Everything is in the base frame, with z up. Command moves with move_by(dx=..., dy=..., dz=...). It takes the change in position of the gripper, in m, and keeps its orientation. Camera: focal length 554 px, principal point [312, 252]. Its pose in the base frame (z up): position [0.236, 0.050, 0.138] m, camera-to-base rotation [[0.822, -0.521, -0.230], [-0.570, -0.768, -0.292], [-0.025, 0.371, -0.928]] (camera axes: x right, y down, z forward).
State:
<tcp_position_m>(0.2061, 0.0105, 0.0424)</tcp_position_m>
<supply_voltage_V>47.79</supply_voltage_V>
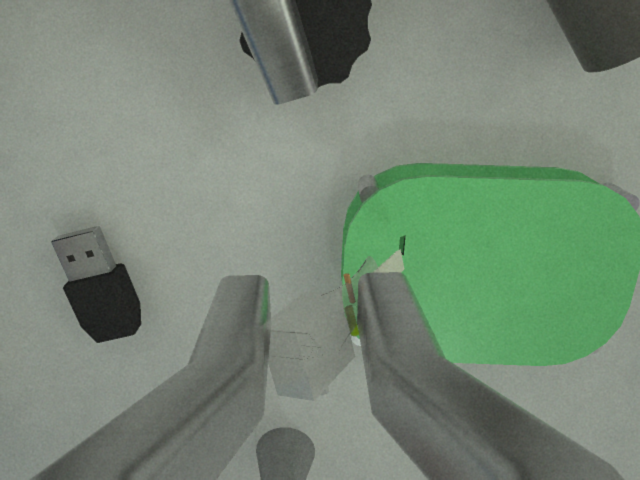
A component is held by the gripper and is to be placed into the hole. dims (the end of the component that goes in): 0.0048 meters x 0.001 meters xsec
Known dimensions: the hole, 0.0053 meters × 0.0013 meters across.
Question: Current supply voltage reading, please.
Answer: 47.79 V
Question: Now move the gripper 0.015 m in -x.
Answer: move_by(dx=-0.0150, dy=0.0000, dz=0.0000)
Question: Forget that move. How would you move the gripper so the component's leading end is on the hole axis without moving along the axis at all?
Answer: move_by(dx=0.0011, dy=-0.0012, dz=0.0000)
